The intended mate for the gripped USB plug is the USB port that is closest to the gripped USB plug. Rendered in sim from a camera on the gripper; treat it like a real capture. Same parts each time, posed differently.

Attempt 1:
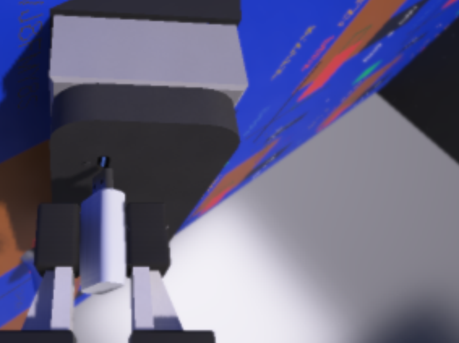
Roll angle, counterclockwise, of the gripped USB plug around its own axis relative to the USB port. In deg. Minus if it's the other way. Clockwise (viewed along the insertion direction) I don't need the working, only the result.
-26
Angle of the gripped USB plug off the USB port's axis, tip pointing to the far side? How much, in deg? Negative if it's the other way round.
2
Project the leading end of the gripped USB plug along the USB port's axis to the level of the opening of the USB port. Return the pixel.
[102, 166]

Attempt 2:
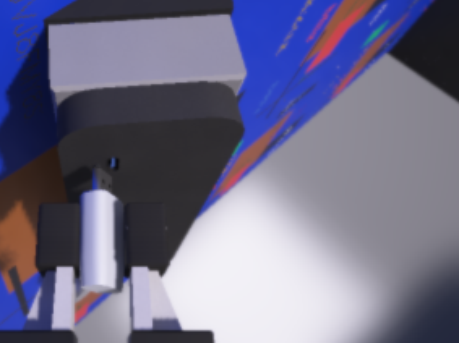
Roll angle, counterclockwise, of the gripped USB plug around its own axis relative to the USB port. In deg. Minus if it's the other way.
27
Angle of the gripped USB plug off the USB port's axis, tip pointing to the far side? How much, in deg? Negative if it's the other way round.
0
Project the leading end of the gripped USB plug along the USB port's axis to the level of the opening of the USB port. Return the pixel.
[101, 164]

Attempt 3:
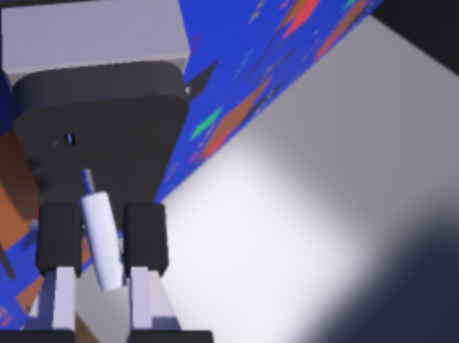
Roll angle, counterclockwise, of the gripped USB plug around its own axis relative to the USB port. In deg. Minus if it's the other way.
0
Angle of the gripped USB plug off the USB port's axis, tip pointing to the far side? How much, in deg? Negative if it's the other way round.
-5
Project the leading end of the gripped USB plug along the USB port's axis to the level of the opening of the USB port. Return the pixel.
[81, 130]

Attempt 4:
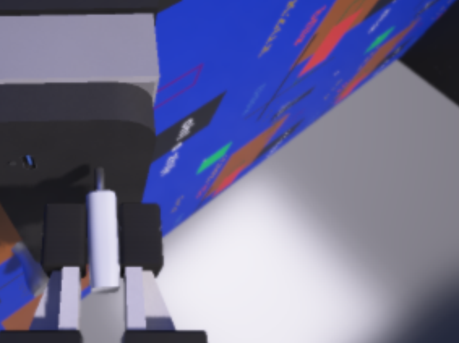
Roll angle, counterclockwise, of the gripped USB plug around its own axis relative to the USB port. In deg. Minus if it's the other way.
-2
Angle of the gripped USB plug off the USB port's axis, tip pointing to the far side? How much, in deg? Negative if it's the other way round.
-1
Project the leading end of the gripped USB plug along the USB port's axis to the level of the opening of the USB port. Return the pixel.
[98, 162]

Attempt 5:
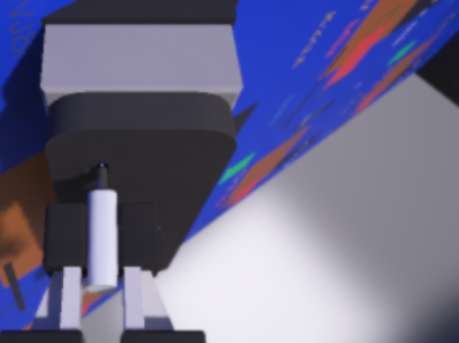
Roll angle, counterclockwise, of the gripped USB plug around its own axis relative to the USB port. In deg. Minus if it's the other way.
0
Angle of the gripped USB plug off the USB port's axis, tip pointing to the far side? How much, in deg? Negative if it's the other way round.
0
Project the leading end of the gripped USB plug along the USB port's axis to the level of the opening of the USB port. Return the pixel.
[102, 169]

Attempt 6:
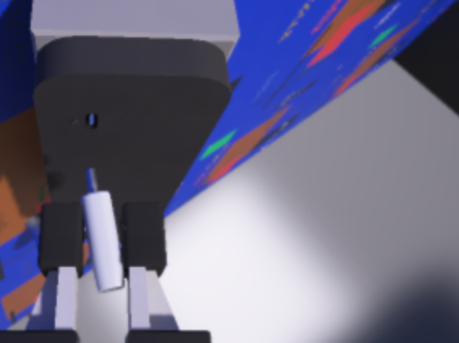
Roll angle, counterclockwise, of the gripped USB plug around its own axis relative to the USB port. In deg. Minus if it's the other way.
3
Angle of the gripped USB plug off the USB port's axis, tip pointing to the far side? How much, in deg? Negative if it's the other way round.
-3
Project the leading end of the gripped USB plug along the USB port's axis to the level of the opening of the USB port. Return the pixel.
[90, 135]

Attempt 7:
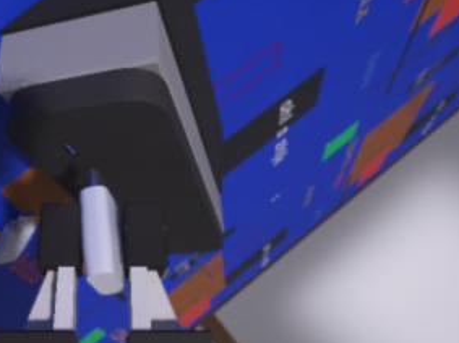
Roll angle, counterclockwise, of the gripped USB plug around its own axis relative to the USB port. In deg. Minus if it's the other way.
0
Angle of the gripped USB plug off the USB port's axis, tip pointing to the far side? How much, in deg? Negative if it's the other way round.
12
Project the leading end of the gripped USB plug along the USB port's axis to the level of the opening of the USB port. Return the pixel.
[97, 136]

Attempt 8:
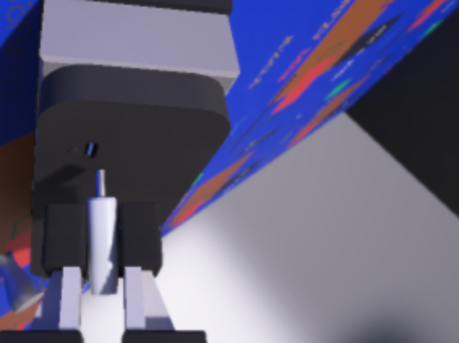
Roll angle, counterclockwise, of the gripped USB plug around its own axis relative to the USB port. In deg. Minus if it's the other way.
8
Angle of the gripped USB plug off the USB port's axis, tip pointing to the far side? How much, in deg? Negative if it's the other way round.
-21
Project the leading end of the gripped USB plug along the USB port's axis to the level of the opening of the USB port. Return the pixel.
[100, 156]
